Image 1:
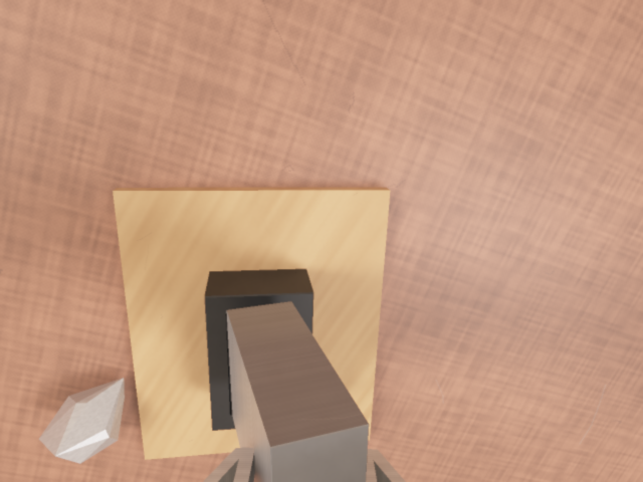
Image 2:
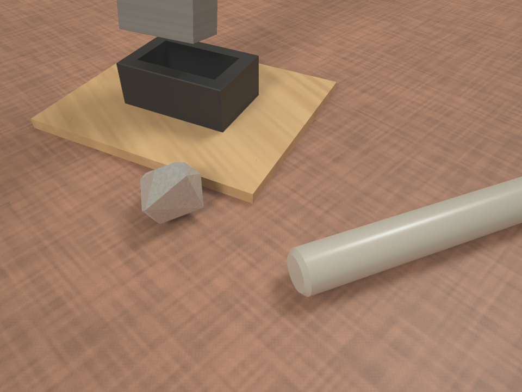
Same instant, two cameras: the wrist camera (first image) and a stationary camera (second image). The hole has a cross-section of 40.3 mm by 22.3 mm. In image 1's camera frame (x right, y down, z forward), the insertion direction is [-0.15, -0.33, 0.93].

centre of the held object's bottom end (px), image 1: [261, 359]
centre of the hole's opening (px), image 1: [260, 365]
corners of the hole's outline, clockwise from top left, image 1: [225, 314], [294, 311], [292, 410], [229, 415]
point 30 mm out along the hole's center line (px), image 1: [263, 426]
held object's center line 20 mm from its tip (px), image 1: [276, 398]
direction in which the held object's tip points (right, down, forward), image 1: [-0.32, -0.30, 0.90]
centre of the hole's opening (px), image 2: [188, 58]
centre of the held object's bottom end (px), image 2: [168, 31]
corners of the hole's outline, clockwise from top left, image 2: [137, 59], [165, 40], [239, 58], [214, 79]
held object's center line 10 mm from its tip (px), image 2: [167, 7]
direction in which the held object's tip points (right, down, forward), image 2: [-0.07, 0.84, 0.54]
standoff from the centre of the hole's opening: 10.7 mm
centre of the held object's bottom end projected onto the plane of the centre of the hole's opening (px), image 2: [171, 54]
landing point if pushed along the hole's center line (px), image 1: [260, 341]
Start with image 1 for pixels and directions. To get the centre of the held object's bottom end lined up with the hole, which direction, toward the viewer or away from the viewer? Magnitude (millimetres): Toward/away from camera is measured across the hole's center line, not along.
9.2 mm away
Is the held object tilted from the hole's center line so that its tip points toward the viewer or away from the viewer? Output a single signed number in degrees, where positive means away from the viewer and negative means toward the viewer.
1.0
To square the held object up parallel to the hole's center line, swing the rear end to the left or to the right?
left
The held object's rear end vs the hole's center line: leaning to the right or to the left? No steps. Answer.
right
